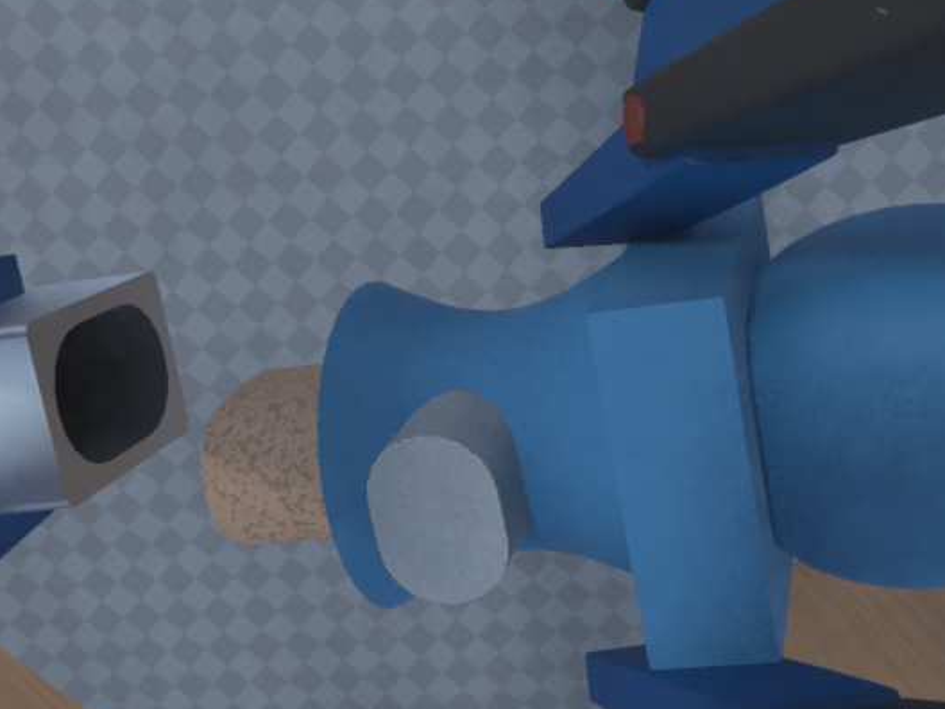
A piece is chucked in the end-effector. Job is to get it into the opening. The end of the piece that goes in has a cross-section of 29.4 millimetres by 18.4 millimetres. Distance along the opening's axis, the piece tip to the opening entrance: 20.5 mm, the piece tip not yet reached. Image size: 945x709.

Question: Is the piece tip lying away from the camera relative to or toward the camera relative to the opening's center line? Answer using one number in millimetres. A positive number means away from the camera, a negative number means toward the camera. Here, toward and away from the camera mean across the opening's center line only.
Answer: -4.2

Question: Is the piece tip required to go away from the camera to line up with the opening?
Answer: yes

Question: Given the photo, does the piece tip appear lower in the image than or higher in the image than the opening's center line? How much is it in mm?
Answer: lower, 11.7 mm

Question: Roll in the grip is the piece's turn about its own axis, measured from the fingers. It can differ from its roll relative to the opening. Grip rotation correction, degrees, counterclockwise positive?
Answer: -20°

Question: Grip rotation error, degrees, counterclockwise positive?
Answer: +20°

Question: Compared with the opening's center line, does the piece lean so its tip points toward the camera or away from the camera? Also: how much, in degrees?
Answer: 0°

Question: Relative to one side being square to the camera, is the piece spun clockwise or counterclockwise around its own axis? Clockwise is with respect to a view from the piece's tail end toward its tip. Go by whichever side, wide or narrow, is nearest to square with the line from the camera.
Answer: counterclockwise

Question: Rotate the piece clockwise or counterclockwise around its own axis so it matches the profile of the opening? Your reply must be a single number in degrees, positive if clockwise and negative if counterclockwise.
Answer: 4

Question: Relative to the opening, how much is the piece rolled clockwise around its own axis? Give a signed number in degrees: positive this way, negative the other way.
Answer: -4
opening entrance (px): [115, 381]
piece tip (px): [250, 456]
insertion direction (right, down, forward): [-0.96, 0.11, 0.25]
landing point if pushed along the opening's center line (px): [108, 470]
